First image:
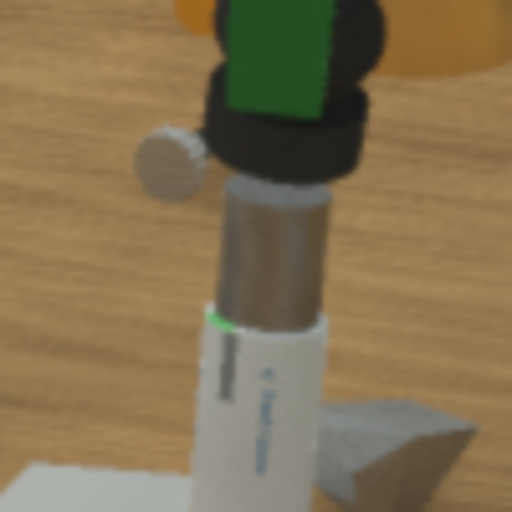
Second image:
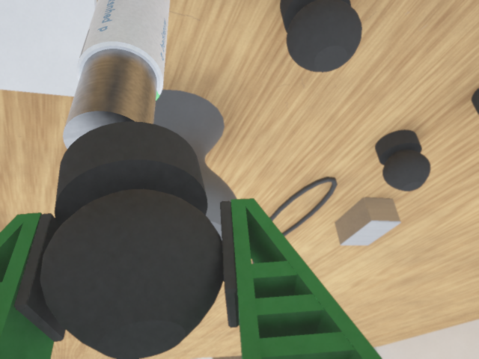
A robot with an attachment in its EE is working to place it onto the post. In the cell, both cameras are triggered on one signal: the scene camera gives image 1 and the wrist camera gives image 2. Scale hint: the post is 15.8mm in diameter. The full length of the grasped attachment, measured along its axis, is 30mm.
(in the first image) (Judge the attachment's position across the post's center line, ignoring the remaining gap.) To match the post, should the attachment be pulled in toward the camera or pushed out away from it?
Pushed out
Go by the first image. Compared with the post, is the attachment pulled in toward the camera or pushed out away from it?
Pulled in
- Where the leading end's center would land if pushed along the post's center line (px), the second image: [136, 141]
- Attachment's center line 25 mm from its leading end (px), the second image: [140, 305]
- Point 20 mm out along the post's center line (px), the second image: [90, 234]
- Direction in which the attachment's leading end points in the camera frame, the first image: [-0.19, 0.81, 0.56]
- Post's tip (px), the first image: [278, 189]
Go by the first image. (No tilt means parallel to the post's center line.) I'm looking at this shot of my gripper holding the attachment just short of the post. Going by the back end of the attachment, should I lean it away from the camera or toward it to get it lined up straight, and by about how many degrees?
Away from the camera, 9°
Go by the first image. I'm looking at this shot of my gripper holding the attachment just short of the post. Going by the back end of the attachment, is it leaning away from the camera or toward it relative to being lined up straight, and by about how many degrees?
Toward the camera, 9°
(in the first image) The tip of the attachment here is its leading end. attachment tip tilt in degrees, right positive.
-4
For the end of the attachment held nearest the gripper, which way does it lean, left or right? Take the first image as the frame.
right
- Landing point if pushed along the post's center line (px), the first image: [275, 201]
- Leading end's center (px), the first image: [280, 147]
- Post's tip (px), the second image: [108, 143]
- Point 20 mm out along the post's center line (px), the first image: [290, 58]
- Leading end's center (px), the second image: [132, 174]
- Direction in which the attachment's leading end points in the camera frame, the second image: [-0.23, -0.70, 0.68]
